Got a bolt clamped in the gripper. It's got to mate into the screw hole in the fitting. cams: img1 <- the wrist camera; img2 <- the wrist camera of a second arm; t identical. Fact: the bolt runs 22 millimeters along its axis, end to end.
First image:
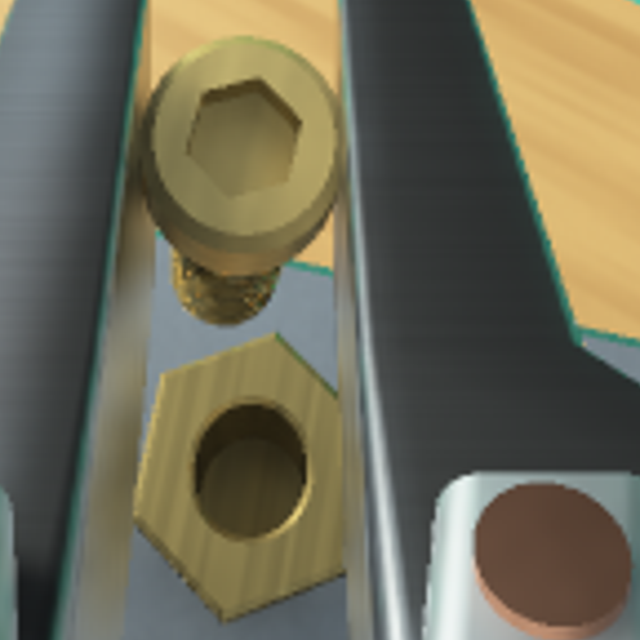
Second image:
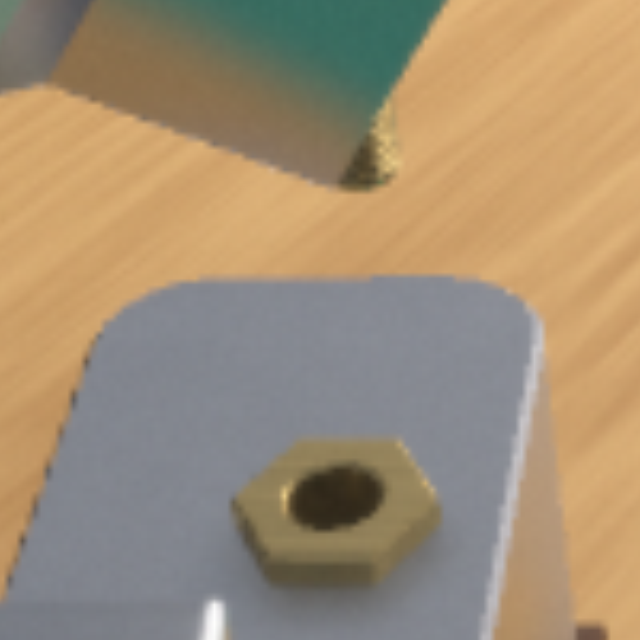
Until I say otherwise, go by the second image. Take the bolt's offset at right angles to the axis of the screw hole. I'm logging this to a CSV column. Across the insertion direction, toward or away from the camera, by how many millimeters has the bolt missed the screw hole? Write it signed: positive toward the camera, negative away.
-1.0
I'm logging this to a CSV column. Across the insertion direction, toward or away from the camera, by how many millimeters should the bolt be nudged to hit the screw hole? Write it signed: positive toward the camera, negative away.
1.0
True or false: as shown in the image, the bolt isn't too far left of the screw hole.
True
